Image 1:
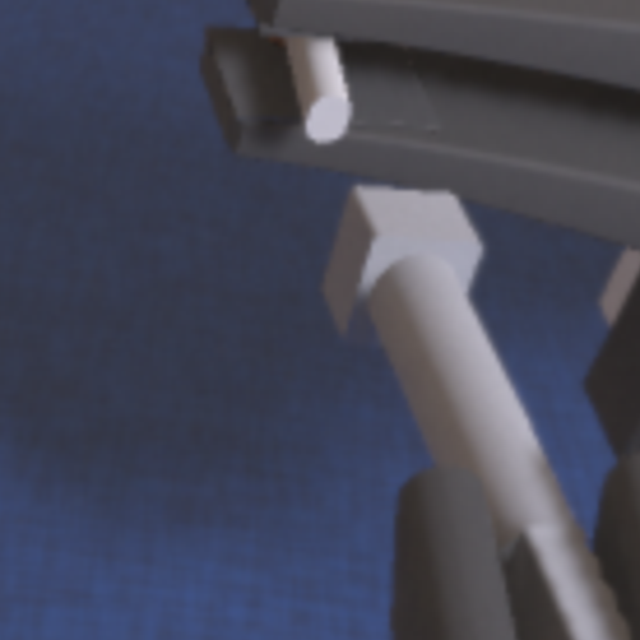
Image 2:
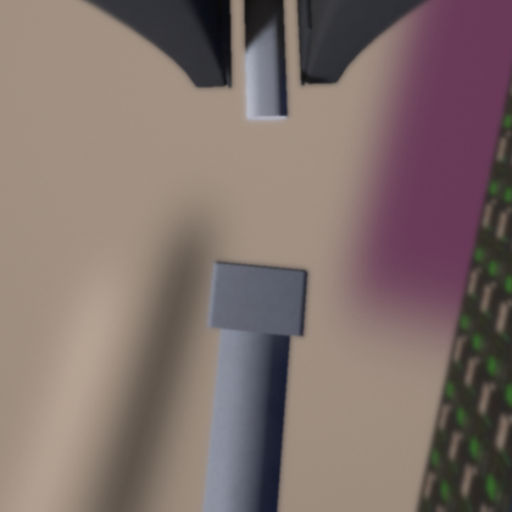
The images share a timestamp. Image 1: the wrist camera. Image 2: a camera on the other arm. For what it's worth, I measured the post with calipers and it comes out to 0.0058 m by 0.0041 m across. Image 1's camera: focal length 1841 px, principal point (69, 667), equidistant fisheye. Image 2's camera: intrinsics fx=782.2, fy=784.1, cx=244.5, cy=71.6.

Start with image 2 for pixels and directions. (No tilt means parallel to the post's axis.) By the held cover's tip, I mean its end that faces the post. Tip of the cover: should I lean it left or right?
Left.
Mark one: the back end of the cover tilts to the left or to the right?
left
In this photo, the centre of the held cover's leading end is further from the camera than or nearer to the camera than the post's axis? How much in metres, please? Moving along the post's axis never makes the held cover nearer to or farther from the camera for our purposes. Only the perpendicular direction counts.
Nearer, 0.0023 m
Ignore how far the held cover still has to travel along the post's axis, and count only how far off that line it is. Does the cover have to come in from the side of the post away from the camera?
No
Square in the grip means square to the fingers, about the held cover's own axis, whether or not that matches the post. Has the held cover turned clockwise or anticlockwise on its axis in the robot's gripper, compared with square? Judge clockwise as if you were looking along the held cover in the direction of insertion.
Clockwise
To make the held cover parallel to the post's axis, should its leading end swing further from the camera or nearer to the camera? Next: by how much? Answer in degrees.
Nearer, 5 degrees
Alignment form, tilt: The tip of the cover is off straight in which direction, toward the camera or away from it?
The tip is off straight by 5° away from the camera.
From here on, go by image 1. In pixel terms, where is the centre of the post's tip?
(328, 118)
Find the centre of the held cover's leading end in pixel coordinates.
(387, 242)
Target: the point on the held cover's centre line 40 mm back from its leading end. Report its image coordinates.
(527, 547)
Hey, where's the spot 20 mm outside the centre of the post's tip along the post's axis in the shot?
(359, 251)
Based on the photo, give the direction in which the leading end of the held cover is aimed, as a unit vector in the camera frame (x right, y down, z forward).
[-0.15, -0.74, 0.66]
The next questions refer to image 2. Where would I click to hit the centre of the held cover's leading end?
(261, 266)
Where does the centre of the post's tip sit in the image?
(267, 118)
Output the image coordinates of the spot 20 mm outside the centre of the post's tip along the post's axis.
(272, 266)
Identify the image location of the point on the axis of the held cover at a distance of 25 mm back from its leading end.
(243, 477)
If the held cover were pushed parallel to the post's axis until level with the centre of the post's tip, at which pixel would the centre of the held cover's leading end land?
(257, 116)
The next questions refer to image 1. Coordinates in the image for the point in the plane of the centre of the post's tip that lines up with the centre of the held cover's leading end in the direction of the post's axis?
(353, 110)
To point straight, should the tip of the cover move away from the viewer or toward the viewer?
toward
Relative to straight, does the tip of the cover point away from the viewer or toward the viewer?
away
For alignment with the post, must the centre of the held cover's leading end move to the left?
Yes
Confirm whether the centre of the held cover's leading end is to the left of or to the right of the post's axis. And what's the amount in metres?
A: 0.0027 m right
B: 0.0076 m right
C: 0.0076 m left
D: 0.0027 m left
A
